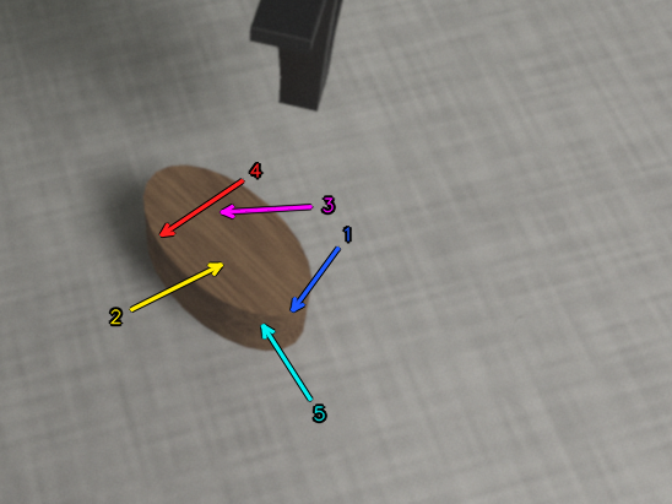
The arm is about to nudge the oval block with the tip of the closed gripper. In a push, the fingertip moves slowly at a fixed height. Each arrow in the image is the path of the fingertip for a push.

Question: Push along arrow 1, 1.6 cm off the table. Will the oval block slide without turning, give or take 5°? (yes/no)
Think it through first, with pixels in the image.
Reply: The push goes from (337, 248) to (293, 309).
In the image, it goes mostly down.
The center of mass is at (225, 257).
The push's line passes right of the center of mass.
Pushing down, right of the center of mass, turns it clockwise.
Answer: no
